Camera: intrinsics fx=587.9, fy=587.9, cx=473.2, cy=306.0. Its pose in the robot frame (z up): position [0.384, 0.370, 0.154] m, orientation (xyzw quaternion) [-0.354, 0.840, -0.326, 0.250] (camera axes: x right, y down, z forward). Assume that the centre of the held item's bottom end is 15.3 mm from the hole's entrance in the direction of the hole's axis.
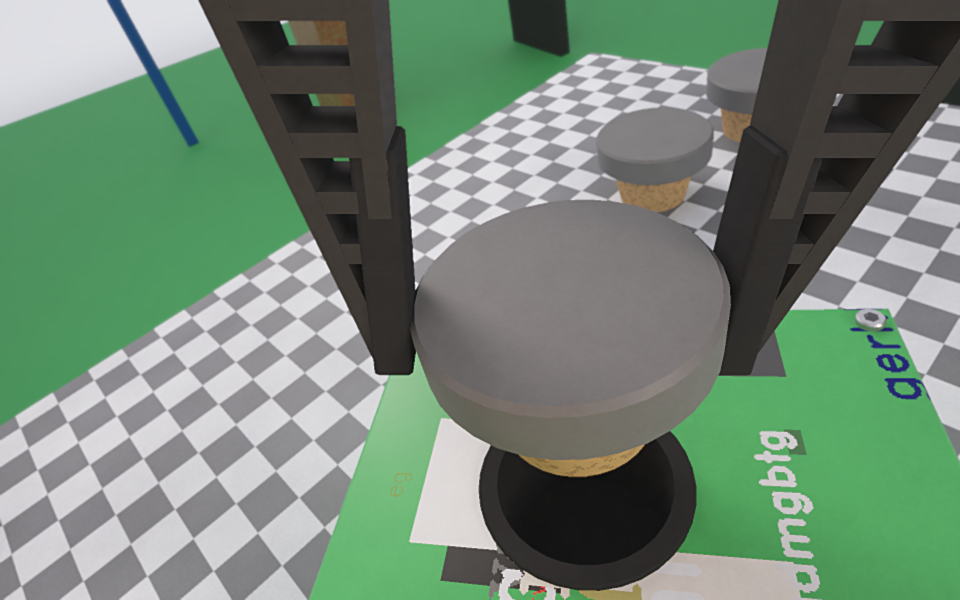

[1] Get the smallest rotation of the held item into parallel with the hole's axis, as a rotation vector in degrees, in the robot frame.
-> [0, 0, 0]

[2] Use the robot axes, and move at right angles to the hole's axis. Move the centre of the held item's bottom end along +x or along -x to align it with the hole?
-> -x

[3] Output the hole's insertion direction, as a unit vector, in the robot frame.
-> [0.00, 0.00, -1.00]

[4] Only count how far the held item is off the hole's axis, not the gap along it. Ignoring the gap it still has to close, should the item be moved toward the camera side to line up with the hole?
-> Yes

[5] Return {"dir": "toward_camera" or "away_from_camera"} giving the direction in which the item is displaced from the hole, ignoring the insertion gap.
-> {"dir": "away_from_camera"}
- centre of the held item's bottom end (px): x=575, y=409
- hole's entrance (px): x=582, y=478
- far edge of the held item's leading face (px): x=568, y=353
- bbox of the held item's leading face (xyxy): [501, 353, 654, 476]
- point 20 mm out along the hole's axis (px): x=575, y=416
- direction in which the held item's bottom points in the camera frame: [0.19, 0.72, 0.66]
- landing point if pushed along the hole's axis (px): x=581, y=455
